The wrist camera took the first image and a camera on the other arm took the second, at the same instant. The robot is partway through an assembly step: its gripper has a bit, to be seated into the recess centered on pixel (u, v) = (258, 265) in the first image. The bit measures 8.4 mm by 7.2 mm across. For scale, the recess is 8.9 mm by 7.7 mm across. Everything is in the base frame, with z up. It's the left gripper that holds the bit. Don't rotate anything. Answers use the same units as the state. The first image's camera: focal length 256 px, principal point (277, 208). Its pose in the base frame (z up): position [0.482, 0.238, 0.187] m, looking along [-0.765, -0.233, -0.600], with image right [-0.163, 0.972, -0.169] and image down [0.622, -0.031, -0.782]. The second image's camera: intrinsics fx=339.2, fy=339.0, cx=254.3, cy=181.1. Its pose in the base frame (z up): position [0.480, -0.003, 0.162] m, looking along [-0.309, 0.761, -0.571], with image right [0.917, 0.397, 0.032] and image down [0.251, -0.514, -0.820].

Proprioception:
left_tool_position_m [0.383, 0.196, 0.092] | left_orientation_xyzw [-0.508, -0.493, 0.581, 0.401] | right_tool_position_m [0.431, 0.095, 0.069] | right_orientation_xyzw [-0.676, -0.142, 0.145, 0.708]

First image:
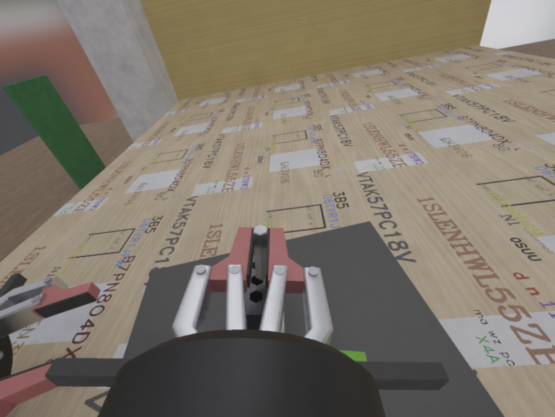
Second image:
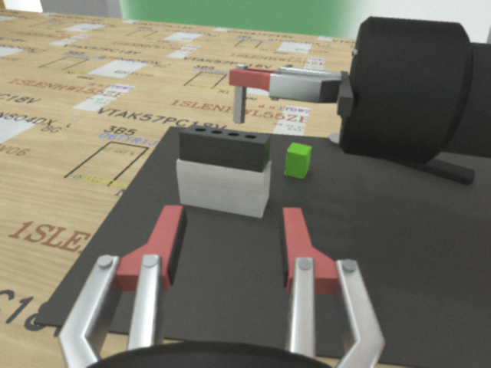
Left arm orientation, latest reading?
[-0.508, -0.493, 0.581, 0.401]
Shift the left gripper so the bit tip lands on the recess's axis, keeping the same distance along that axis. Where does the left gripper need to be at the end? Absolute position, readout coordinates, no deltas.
[0.369, 0.190, 0.093]
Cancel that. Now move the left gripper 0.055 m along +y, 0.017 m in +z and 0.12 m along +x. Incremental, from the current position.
[0.120, 0.055, 0.017]
